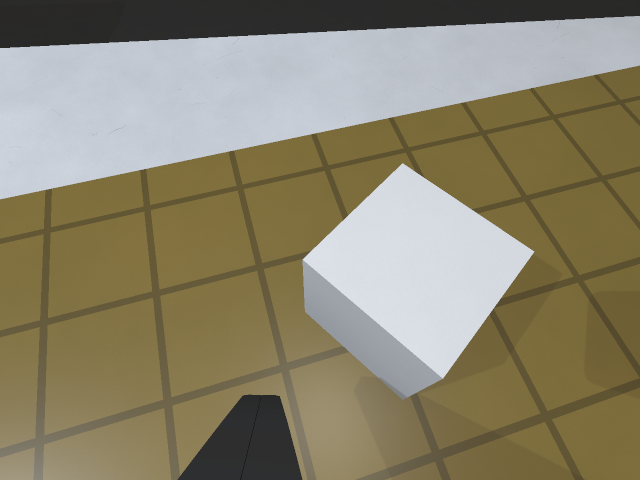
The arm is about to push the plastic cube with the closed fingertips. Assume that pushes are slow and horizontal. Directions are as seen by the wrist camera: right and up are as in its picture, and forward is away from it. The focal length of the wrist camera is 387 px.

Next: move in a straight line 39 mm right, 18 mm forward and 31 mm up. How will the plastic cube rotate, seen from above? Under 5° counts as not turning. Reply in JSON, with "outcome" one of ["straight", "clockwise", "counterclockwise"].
{"outcome": "straight"}

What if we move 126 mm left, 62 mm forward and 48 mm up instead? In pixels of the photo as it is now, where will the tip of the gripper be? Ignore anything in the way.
(2, 236)

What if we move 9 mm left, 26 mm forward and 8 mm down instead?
(248, 393)

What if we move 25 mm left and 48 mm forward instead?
(218, 352)
